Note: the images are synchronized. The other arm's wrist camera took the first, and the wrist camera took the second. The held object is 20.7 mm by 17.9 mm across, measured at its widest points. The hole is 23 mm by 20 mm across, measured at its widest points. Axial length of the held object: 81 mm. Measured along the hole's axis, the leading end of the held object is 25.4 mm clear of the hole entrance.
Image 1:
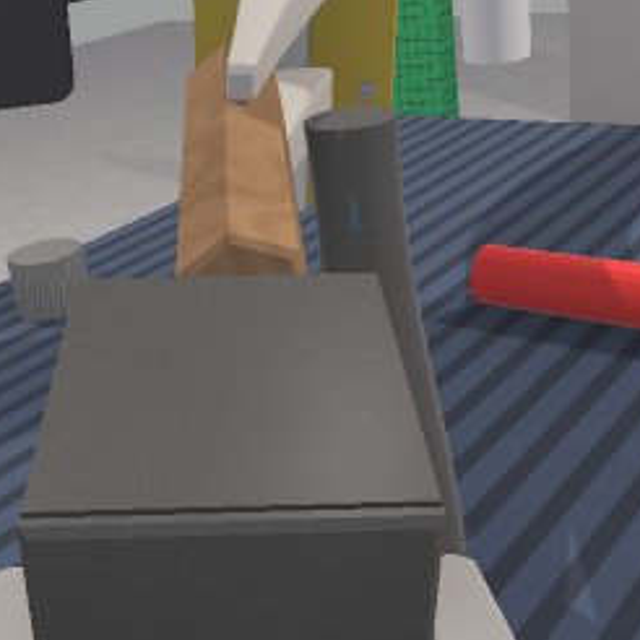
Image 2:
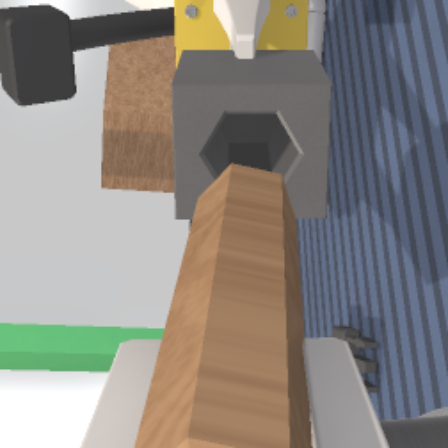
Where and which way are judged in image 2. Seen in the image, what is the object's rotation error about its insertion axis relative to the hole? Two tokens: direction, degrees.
clockwise 12.3
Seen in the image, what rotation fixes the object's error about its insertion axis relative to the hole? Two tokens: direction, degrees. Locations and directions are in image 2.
anticlockwise 12.3
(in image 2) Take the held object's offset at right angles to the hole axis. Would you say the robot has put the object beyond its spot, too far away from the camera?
Yes
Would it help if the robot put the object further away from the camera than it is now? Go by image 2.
No
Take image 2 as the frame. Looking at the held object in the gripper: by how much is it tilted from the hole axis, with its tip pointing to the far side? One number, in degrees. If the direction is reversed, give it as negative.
+0.2
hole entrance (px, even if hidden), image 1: (230, 409)
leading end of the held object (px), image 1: (245, 297)
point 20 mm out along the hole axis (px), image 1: (228, 326)
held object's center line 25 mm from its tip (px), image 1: (241, 215)
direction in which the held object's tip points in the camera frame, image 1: [0.04, 0.53, -0.85]
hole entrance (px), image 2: (251, 154)
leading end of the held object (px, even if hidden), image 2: (247, 206)
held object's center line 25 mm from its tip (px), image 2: (242, 263)
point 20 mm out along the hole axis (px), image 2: (253, 185)
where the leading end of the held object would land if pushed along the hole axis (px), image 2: (245, 164)
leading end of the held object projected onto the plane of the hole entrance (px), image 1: (250, 398)
